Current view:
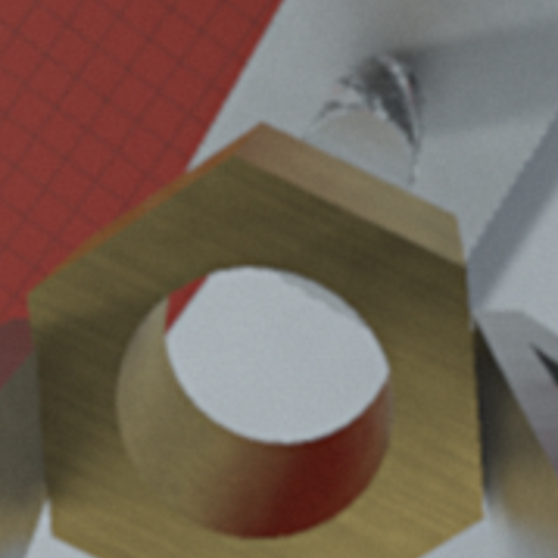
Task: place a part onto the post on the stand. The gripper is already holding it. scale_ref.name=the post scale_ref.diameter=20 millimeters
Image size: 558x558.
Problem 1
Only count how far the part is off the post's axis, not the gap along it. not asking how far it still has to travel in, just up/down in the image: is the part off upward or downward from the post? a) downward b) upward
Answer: b

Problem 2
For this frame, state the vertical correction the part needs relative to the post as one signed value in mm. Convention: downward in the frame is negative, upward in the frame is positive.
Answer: -4.8 mm
